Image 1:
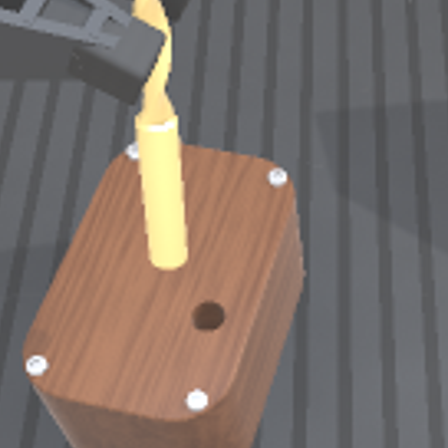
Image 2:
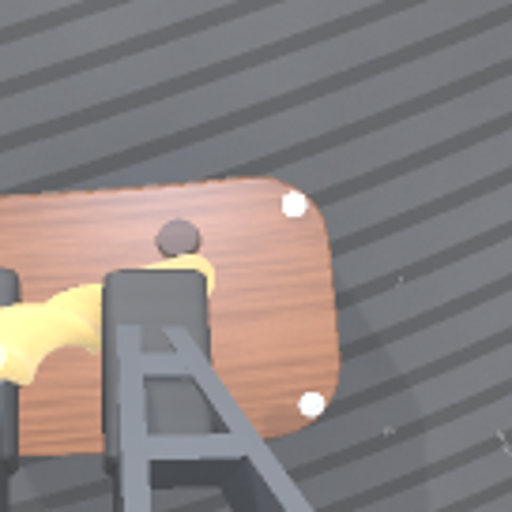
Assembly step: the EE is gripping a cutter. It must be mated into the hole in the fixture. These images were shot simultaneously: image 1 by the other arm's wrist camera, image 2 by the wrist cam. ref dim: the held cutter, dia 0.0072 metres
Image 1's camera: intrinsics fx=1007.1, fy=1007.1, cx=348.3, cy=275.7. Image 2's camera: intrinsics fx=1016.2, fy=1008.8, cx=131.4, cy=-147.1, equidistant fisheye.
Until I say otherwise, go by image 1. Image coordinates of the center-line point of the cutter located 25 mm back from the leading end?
(159, 154)
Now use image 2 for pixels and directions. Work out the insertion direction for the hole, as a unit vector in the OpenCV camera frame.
[0.03, 0.32, 0.95]
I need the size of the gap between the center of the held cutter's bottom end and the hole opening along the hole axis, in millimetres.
22.5
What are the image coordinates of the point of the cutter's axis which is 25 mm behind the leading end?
(143, 297)
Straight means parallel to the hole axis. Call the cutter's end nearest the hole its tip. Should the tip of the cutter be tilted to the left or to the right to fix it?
The tip should be tilted to the left.
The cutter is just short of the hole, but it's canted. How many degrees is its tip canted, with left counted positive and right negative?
-15°
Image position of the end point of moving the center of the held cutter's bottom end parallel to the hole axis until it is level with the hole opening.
(188, 264)
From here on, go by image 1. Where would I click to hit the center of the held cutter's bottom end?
(169, 259)
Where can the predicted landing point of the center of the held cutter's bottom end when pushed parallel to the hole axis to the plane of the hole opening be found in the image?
(187, 317)
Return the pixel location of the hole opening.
(208, 316)
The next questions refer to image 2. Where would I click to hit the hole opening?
(178, 240)
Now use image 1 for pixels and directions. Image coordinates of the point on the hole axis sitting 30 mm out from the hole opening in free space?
(185, 235)
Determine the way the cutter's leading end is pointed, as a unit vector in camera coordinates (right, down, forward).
[-0.05, 0.73, 0.68]
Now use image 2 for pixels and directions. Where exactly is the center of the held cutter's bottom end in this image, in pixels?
(192, 277)
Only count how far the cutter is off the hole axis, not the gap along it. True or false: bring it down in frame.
False
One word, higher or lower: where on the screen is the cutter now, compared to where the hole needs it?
lower
